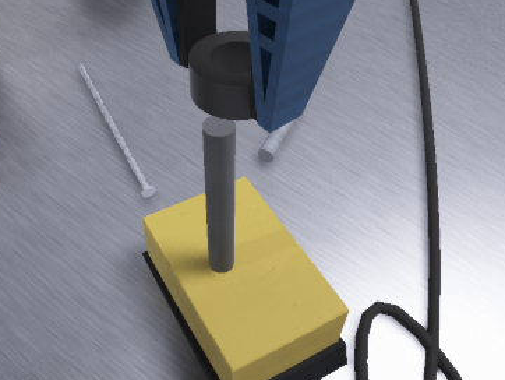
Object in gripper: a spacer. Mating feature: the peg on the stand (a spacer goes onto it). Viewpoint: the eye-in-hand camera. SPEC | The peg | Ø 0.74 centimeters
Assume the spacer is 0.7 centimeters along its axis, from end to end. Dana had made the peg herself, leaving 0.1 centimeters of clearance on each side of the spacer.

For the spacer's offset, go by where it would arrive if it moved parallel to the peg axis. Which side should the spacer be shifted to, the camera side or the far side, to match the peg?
The far side, 15 mm.
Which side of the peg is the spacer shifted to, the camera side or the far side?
The camera side, 15 mm.
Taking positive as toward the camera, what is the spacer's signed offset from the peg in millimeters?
+15 mm
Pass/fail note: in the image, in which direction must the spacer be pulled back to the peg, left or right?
Left
